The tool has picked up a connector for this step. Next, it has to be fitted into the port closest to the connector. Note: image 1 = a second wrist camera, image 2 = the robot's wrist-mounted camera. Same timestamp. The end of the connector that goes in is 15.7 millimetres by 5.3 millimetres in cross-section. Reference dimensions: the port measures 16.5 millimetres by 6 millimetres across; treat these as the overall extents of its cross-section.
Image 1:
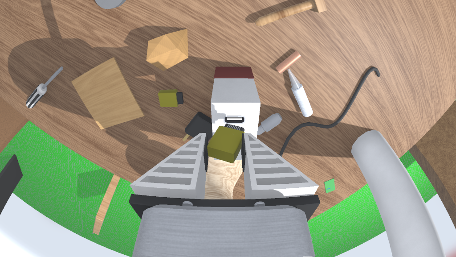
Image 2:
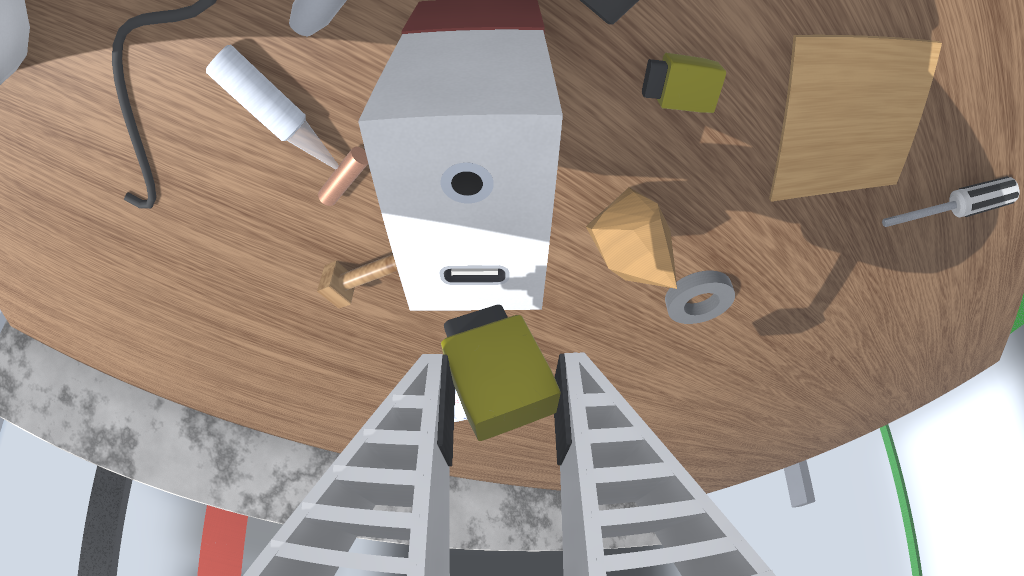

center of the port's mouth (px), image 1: (234, 119)
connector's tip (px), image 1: (234, 127)
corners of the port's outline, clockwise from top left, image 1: (224, 116), (244, 116), (244, 122), (224, 122)
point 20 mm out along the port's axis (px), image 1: (235, 134)
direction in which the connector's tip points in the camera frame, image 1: [0.36, -0.63, 0.69]
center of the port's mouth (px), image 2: (474, 275)
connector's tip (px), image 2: (473, 318)
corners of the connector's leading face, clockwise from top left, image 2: (442, 321), (502, 302), (502, 315), (445, 333)
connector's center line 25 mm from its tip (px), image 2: (510, 400)
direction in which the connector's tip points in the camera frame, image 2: [-0.38, -0.69, 0.61]
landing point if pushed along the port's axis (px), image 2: (474, 278)
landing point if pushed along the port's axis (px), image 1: (234, 118)
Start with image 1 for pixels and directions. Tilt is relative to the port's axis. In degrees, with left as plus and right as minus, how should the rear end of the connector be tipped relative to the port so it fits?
-21°
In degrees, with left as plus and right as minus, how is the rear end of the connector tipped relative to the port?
+21°
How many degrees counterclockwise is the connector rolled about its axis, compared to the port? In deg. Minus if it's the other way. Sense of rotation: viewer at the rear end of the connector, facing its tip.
0
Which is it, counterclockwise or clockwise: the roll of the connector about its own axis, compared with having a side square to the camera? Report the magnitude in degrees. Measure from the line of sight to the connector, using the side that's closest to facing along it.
counterclockwise, 20 degrees
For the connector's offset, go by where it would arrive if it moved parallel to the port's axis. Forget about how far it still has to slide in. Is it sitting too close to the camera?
Yes
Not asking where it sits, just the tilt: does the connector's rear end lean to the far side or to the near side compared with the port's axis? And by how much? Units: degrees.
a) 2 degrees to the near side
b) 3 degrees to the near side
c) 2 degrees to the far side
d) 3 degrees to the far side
d
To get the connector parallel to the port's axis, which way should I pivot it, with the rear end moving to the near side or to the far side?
near side
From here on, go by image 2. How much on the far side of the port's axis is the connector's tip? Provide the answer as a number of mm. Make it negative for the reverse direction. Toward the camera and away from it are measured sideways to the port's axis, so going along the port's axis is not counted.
1.2
